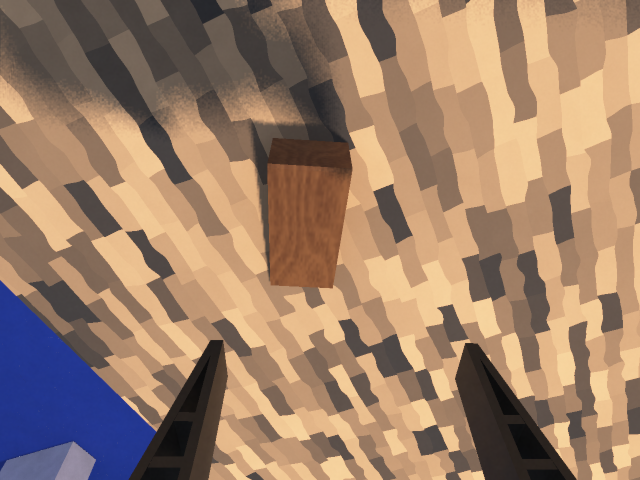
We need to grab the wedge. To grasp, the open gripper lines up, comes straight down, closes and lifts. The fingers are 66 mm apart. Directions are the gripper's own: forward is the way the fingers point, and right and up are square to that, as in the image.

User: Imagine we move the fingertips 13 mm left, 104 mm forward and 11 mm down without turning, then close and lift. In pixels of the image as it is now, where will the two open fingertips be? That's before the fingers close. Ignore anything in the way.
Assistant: [236, 208] and [372, 210]

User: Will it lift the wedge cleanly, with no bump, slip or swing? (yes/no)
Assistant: yes
